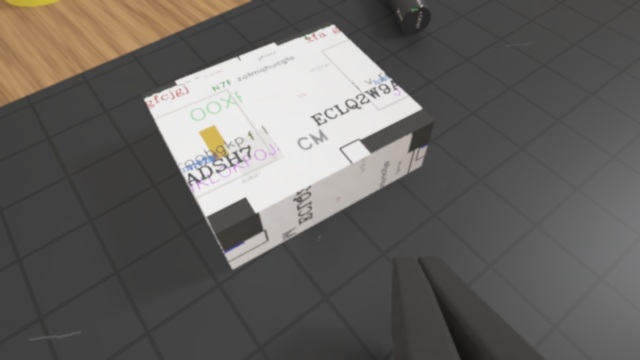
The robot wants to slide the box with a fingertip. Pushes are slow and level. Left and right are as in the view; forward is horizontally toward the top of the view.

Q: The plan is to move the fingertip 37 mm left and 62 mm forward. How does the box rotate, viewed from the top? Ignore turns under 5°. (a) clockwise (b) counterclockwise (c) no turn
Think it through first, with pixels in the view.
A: The push goes from (415, 291) to (298, 133).
In the view, it goes mostly up.
The center of mass is at (286, 131). Projected to the push's height, it's at (285, 121).
The push's line passes through the center of mass.
Pushing up, through the center of mass, slides it with almost no turn.
Answer: c

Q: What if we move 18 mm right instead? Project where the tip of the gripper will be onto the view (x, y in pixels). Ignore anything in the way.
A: (477, 291)

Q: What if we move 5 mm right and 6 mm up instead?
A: (436, 284)

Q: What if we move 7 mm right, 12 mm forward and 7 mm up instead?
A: (439, 243)

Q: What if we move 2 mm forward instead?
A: (415, 286)

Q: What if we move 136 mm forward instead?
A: (378, 17)
